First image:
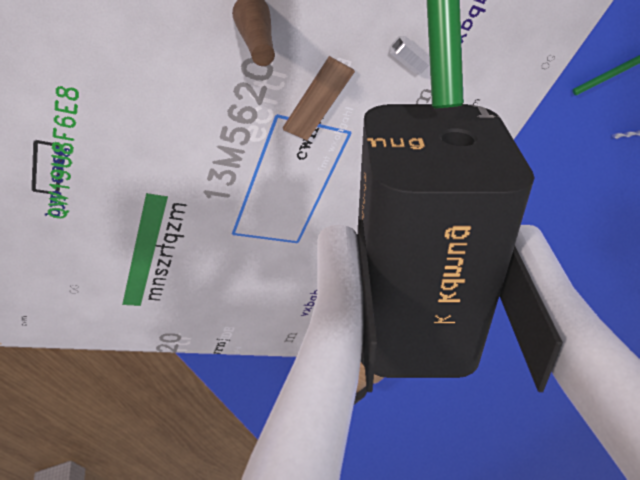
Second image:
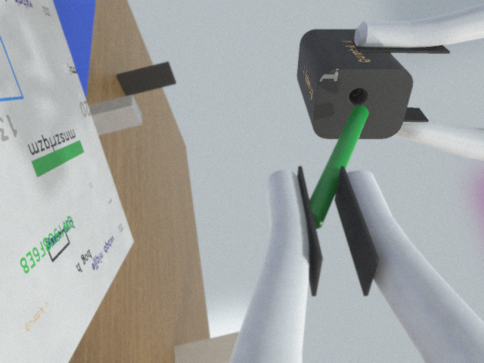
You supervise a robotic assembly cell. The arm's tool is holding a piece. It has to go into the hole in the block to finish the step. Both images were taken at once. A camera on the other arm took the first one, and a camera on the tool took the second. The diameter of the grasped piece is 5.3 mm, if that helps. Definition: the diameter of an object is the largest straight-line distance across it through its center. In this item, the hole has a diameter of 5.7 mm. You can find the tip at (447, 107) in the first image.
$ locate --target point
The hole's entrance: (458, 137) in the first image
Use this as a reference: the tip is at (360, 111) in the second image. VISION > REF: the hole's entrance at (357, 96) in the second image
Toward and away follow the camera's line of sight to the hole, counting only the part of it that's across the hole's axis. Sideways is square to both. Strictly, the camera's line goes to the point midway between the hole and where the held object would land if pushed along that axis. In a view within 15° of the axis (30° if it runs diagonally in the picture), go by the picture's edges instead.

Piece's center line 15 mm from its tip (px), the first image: (443, 12)
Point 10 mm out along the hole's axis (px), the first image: (468, 82)
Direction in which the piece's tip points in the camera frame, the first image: [0.10, 0.97, 0.23]
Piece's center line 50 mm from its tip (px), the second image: (314, 214)
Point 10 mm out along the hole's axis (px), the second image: (365, 110)
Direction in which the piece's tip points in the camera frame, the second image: [0.42, -0.61, 0.67]
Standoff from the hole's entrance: 6 mm
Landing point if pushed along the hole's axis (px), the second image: (356, 104)
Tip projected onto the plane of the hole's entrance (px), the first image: (443, 137)

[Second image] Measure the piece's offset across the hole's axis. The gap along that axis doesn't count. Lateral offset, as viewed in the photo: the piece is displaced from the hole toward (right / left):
Left

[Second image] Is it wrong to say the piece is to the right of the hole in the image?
Yes

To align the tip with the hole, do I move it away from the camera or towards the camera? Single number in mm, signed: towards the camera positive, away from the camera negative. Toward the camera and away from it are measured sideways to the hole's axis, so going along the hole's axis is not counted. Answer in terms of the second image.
+2

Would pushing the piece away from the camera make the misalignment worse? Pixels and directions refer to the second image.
Yes

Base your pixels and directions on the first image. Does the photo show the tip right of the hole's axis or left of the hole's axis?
Left

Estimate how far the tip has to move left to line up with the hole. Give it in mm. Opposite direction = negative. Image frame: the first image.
-3

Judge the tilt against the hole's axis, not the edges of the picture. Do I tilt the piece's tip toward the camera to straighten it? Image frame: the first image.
No.

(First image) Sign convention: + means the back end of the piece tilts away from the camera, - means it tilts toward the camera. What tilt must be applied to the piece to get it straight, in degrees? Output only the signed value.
-23.3
